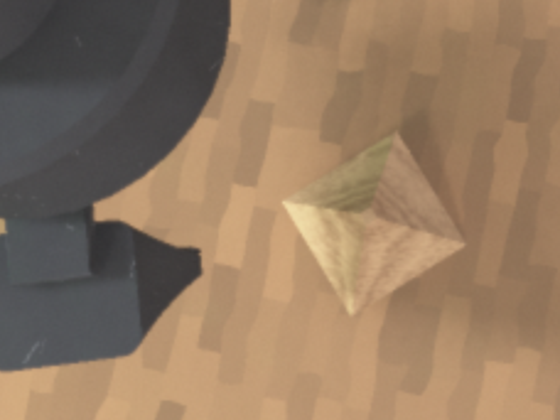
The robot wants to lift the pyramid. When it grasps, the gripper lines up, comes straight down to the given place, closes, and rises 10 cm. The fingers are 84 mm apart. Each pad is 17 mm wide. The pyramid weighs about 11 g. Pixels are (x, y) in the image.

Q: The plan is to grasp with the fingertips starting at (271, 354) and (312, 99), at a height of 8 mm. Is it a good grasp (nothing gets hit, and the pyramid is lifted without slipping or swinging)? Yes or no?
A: No
